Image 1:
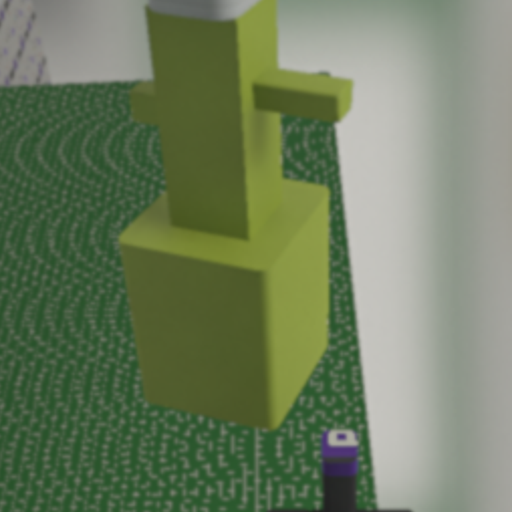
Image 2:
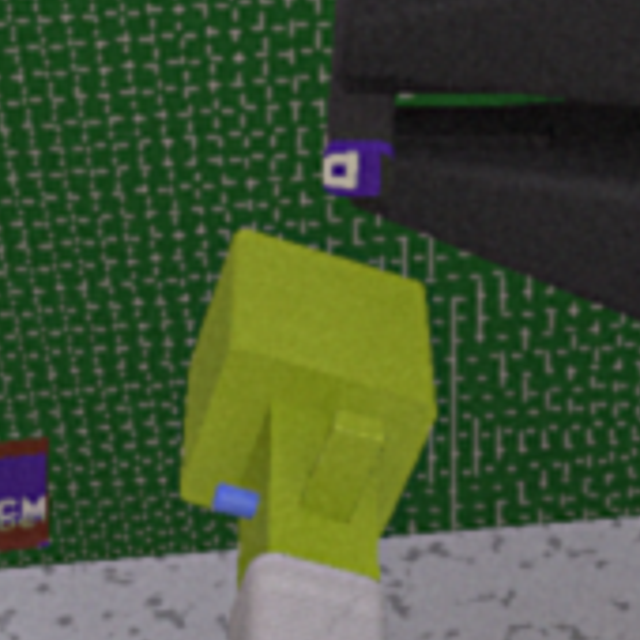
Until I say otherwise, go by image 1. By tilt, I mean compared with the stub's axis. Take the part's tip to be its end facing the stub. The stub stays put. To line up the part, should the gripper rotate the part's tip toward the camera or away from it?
Rotate the tip 3° toward the camera.
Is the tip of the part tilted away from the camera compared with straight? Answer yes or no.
yes
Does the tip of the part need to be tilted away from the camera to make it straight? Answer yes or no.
no
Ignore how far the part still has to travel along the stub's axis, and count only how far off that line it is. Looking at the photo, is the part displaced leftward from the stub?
Yes
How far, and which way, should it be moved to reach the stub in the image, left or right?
10.1 mm right
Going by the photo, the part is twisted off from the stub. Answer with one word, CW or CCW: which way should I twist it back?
CCW
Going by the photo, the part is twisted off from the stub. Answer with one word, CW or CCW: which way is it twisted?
CW
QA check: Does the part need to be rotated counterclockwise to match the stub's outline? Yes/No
Yes
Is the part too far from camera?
Yes
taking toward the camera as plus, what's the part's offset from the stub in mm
-4.7 mm
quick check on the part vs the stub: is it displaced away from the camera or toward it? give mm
away from the camera, 4.7 mm
